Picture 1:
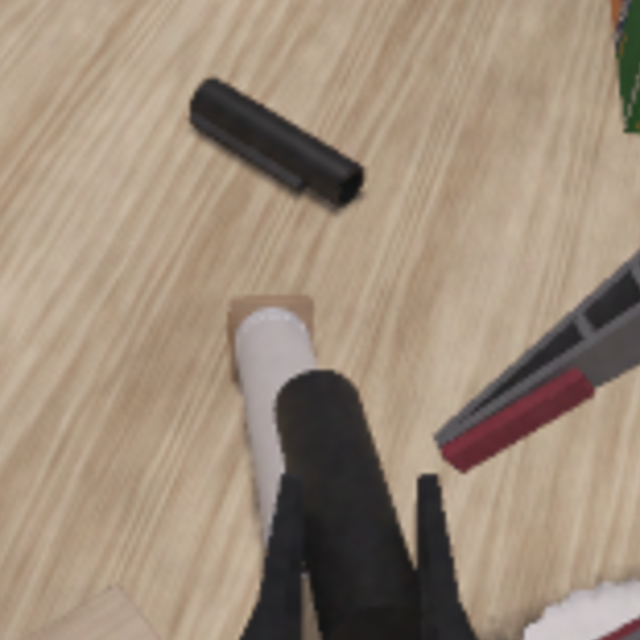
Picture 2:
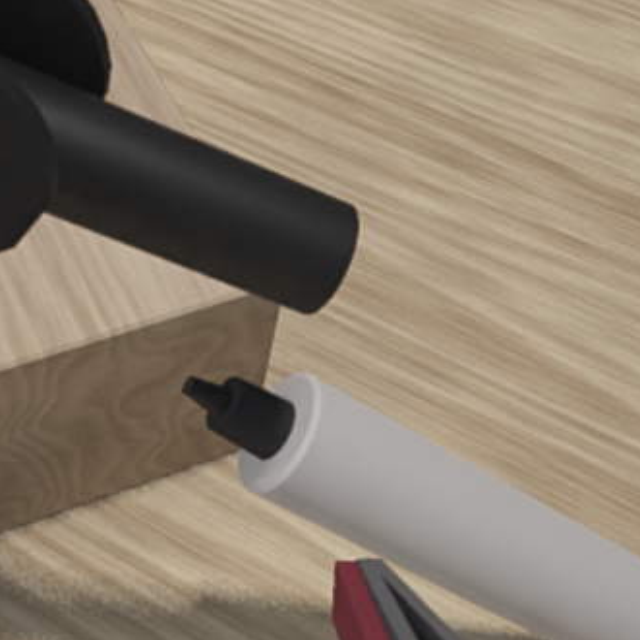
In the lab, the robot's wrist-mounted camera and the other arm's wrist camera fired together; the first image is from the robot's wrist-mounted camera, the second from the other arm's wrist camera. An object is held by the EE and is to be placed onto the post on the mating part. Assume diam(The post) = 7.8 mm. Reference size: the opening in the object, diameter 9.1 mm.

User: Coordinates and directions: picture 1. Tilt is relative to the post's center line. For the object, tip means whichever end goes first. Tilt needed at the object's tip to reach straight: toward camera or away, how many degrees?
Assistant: Away, 10°
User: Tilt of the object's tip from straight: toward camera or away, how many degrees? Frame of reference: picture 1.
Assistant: Toward, 10°
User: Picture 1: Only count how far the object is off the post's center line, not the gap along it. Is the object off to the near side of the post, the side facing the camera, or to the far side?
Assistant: near
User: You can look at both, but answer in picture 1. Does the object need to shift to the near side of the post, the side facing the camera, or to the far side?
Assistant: far
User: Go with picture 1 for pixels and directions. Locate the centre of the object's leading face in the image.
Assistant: [316, 406]
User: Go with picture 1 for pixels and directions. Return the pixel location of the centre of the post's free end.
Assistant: [326, 575]
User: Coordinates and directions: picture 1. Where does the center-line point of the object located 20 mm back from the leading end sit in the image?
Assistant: [338, 490]
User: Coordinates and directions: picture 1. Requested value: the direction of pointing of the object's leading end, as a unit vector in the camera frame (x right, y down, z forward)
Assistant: [-0.16, -0.60, 0.78]
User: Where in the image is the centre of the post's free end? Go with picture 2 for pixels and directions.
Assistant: [187, 384]
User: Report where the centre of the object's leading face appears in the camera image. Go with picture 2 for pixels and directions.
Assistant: [329, 260]
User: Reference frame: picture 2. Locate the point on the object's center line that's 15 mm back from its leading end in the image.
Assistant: [193, 205]
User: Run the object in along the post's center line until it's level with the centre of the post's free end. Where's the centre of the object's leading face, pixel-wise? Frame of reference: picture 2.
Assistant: [337, 265]
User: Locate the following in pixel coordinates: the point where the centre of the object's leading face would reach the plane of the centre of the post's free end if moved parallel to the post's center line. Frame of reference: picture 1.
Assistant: [316, 403]
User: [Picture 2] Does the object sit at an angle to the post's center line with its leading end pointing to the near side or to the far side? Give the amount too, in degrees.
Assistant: 6 degrees to the near side
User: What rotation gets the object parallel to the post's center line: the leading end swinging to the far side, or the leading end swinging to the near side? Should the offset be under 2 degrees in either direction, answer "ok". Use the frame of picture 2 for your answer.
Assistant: far side
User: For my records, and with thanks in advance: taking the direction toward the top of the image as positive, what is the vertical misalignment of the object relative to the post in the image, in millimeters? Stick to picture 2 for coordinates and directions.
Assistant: +18.9 mm
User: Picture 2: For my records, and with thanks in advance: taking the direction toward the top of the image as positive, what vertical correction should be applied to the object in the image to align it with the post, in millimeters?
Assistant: -18.9 mm
